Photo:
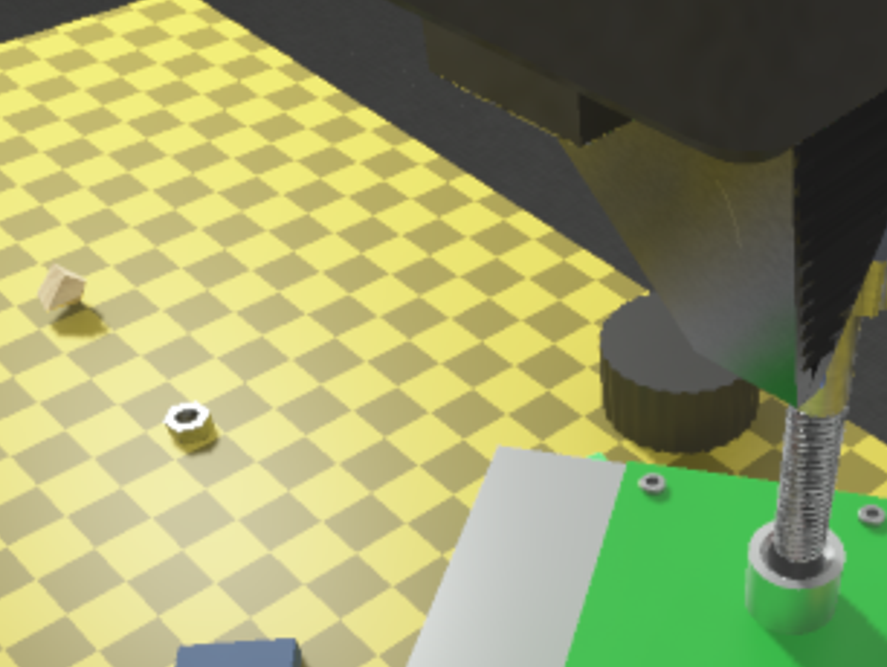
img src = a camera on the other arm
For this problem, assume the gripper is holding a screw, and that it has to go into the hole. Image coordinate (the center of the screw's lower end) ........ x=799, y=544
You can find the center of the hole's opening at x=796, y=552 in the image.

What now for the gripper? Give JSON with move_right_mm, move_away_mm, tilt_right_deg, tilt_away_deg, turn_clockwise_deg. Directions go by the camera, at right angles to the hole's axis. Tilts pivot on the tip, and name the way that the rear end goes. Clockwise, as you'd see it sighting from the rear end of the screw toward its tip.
{"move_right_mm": -0.2, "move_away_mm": -0.2, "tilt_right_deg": 0, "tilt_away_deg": 0, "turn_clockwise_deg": 0}

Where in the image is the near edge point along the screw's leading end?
x=796, y=562

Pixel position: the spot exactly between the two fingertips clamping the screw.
x=819, y=323

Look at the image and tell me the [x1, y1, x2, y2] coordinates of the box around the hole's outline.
[767, 531, 826, 575]

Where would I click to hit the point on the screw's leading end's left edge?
x=773, y=540

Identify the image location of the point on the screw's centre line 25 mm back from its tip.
x=816, y=415

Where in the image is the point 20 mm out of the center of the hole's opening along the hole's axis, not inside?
x=810, y=454

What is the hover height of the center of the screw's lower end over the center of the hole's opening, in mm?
1.8 mm

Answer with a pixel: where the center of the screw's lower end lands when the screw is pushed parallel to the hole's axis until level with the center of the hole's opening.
x=798, y=552
